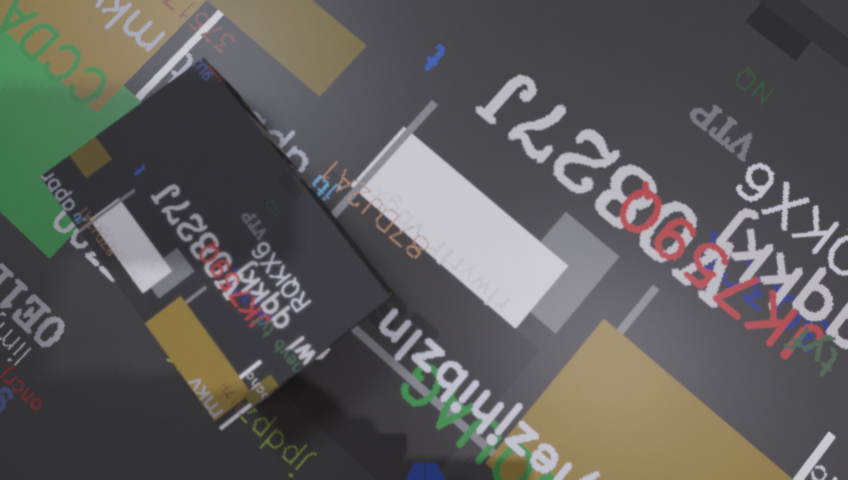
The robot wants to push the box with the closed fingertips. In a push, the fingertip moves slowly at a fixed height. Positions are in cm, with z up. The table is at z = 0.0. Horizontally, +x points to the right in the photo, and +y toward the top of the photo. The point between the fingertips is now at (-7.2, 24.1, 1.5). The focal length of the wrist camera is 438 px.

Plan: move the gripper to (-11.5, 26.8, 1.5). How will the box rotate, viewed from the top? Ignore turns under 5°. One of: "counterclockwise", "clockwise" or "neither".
clockwise
